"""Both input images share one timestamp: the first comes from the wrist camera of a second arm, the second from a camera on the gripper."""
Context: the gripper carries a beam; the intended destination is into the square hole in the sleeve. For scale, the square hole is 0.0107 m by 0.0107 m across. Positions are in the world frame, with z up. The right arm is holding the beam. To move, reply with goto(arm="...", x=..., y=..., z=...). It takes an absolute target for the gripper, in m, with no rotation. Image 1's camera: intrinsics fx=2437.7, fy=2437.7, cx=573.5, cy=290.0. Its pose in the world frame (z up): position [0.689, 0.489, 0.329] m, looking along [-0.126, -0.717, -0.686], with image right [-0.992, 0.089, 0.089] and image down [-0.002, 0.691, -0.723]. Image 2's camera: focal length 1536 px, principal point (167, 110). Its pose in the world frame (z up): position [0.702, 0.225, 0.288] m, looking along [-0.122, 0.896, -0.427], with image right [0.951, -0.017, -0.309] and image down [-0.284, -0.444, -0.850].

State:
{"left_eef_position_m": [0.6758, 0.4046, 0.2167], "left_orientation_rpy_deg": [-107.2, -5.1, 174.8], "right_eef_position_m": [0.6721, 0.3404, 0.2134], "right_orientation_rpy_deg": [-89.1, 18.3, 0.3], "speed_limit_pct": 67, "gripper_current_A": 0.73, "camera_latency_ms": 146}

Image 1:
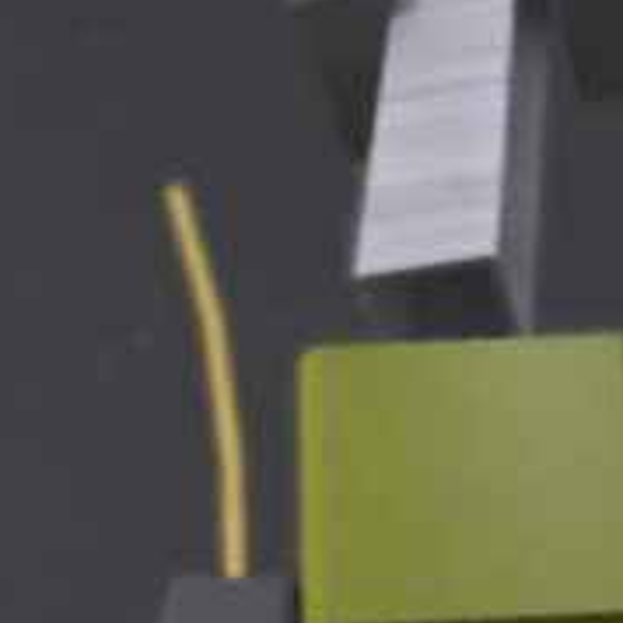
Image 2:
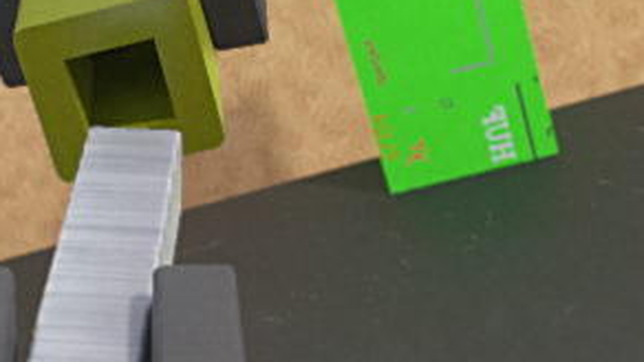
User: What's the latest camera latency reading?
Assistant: 146 ms
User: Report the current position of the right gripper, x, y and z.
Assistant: [0.6721, 0.3404, 0.2134]
